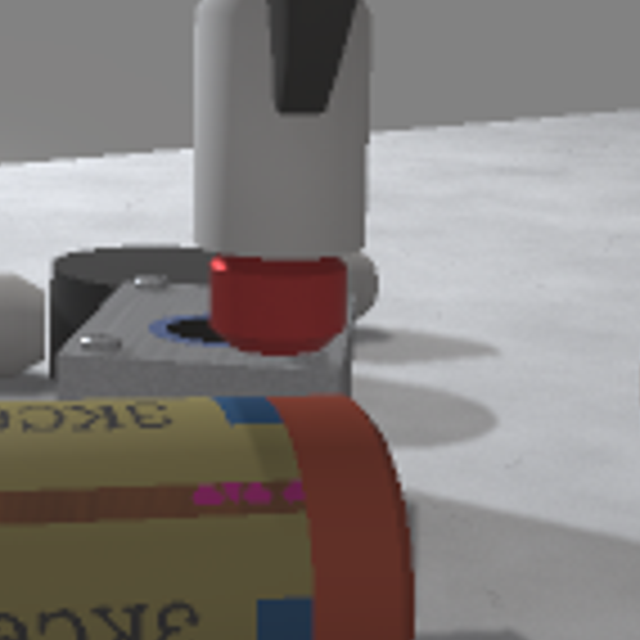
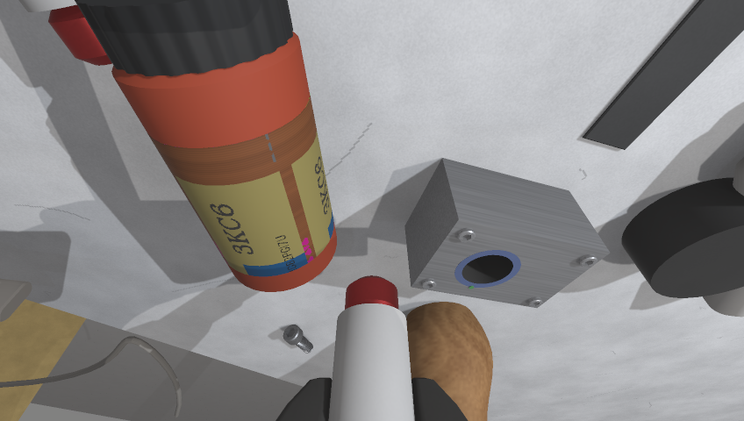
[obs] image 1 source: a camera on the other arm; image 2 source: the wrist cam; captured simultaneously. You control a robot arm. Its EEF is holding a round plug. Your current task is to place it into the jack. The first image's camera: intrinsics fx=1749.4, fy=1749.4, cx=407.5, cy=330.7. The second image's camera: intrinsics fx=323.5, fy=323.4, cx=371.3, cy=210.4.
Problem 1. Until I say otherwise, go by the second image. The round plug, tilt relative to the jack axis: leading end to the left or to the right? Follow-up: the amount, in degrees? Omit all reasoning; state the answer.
0 deg
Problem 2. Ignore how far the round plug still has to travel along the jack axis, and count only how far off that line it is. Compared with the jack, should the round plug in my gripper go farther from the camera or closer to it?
It should go farther from the camera.
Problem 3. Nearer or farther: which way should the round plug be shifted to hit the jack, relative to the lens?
Farther
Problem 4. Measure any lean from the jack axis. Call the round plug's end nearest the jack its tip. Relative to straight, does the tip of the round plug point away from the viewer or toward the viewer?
away
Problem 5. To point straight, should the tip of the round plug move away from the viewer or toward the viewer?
toward
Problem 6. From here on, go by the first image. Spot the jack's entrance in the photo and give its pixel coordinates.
(225, 330)
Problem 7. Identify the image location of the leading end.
(277, 344)
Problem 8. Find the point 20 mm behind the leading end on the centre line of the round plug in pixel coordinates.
(280, 199)
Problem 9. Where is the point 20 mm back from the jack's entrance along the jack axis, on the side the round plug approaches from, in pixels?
(230, 207)
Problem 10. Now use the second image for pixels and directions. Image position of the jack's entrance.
(487, 270)
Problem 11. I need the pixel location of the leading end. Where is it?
(371, 286)
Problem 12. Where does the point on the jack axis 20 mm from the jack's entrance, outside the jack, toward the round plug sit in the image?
(502, 318)
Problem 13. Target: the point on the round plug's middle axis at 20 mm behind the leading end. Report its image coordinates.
(371, 339)
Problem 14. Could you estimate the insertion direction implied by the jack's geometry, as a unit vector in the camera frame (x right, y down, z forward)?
[0.00, -0.70, 0.71]
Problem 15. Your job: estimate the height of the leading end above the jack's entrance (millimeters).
7.9 mm
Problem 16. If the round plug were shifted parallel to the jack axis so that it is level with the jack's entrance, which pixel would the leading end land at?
(371, 268)
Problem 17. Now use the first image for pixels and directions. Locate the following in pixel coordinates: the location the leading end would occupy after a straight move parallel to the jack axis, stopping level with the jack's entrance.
(274, 400)
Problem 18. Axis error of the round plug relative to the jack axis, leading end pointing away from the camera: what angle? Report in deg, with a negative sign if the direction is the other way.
0
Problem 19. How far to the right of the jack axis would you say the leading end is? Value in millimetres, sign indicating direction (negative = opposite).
+7.7
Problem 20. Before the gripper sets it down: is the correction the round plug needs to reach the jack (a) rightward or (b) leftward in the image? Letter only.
b
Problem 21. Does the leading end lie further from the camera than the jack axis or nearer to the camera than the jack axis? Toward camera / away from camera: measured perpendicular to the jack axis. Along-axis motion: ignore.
Nearer
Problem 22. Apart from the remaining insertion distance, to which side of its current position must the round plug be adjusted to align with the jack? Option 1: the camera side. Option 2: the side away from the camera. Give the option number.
2
